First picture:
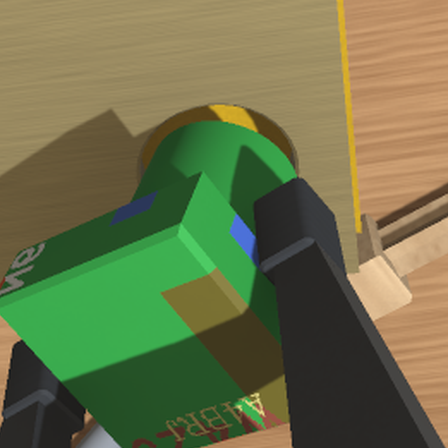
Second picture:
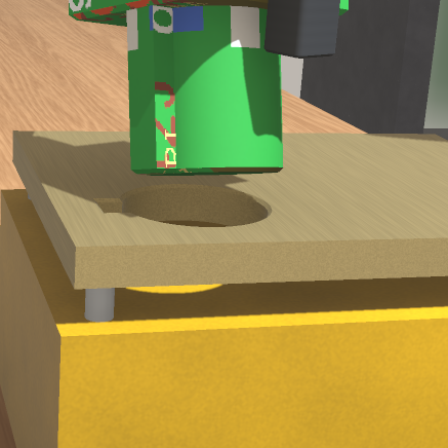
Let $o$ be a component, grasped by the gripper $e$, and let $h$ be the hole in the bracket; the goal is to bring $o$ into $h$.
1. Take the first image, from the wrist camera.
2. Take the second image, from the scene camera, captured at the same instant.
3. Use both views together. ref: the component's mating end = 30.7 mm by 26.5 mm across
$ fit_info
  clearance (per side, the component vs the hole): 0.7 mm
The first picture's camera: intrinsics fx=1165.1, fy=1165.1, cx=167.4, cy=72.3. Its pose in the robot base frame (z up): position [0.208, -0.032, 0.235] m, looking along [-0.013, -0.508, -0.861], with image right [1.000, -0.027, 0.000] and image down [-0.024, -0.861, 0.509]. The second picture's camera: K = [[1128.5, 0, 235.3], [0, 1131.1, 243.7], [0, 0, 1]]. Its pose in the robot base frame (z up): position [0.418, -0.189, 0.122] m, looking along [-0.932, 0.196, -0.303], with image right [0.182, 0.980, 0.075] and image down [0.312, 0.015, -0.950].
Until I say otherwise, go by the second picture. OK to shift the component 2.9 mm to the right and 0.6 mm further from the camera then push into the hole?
Not yet. That move goes the wrong way. Swing the component's tail end 5.3° to the right and 15.6° nearer to the camera, pivoting on its leading end. Turn it 28.7° clockwise, as seen from its tail end. Shift the component 2.9 mm to the left and 0.6 mm further from the camera. Then guide it straight in.
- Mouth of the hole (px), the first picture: (217,172)
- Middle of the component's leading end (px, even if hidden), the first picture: (225,181)
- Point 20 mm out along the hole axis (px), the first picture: (222,243)
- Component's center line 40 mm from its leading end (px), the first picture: (160,347)
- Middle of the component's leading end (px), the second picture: (213,173)
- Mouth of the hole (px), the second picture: (195,204)
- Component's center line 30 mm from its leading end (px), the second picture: (209,12)
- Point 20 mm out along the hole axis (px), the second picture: (202,100)
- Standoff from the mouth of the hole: 6.4 mm
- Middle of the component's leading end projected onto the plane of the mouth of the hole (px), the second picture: (210,206)
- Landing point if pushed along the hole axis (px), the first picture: (223,159)

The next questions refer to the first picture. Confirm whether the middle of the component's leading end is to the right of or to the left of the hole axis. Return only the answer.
Right

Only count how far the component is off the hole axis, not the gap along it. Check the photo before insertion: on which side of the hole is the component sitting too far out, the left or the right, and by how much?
The right, 1.3 mm

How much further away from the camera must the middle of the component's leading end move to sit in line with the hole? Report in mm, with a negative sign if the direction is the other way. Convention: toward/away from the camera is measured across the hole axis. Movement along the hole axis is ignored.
2.7

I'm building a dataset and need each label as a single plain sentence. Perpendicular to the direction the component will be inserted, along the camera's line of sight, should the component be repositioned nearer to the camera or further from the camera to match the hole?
It should be repositioned further from the camera.
